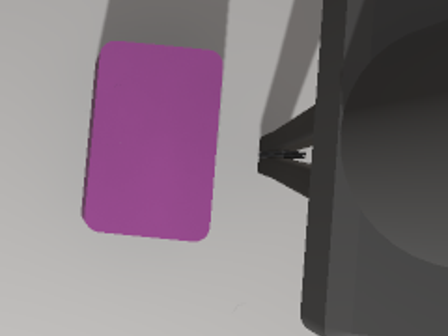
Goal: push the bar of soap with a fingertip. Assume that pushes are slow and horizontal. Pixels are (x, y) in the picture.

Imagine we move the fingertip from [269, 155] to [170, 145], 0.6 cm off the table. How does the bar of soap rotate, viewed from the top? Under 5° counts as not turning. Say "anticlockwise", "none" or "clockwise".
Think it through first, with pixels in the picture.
In the picture, it goes mostly left.
The center of mass is at [149, 141].
The push's line passes through the center of mass.
Pushing left, through the center of mass, slides it with almost no turn.
Answer: none
